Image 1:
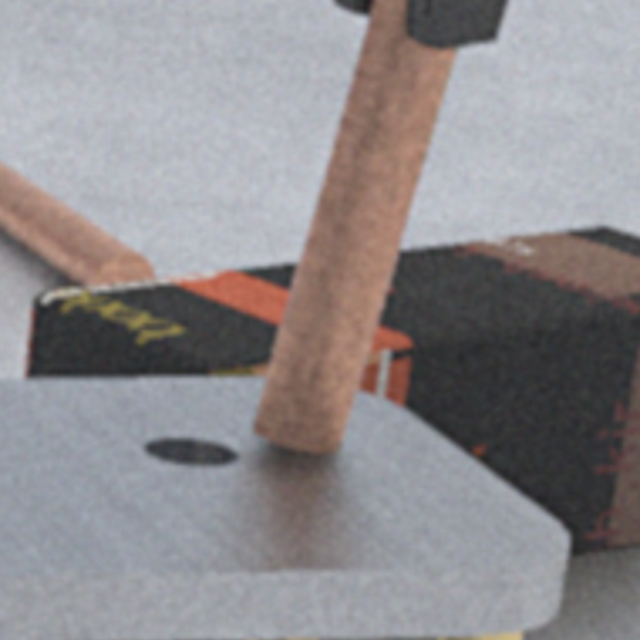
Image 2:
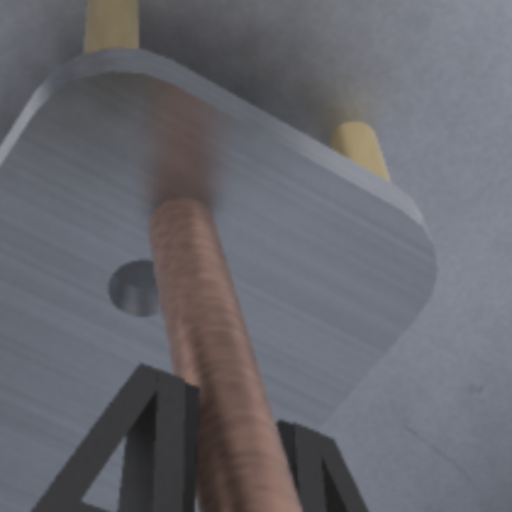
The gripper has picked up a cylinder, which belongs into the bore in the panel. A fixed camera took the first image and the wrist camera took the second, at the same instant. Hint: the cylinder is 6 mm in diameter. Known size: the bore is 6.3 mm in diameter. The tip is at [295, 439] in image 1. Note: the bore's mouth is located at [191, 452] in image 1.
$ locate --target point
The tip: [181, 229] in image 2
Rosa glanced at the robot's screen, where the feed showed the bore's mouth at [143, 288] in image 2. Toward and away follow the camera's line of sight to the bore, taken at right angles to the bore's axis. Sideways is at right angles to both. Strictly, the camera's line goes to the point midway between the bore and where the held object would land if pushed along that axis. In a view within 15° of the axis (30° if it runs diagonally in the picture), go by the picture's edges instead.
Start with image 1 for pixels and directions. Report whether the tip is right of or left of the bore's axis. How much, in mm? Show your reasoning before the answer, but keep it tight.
Tip at [295, 439], bore at [191, 452]
Gap along the axis ≈ 0.6 mm
Pushed straight in, it lands at [294, 447]
Its miss has a component of 101.7 px right
Scale that way ≈ 15.3 px/mm
Offset = 101.7 / 15.3 = 6.6 mm
Answer: Right, 6.6 mm
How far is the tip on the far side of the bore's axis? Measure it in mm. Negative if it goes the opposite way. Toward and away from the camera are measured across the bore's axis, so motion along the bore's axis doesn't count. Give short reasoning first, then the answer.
Image 1: tip at [295, 439], bore at [191, 452]
Image 2: tip at [181, 229], bore at [143, 288]
Let g be the gap along the axis, d the offset away from image 1's camera, and s the offset to the right in image 1
s ≈ 6.6 mm
In image 1 it looks 1.6 mm out along the axis: 0.95 g + 0.3 d = 1.6
In image 2 it looks -5.1 mm out along the axis: 0.58 g - 0.66 d - 0.47 s = -5.1
Solving: g = 0.6 mm, d = 3.5 mm
Answer: 3.5
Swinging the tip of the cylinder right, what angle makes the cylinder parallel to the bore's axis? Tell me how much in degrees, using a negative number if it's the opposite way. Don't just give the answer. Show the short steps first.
Tip at [295, 439]
20 mm back along its center line: [377, 158]
If it were straight, that would be at [334, 156]
The difference has a component of 43.3 px right
At about 15.8 px/mm, that's 43.3 / 15.8 = 2.7 mm
Its back end leans asin(2.7 / 20) = 8° that way, so its tip points left
Answer: 8
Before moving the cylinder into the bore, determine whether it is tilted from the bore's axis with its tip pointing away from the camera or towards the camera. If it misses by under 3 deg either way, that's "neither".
Towards
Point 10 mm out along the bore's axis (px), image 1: [208, 312]
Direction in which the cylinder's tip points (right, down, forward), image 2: [-0.13, -0.40, 0.91]
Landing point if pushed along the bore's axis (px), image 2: [181, 225]
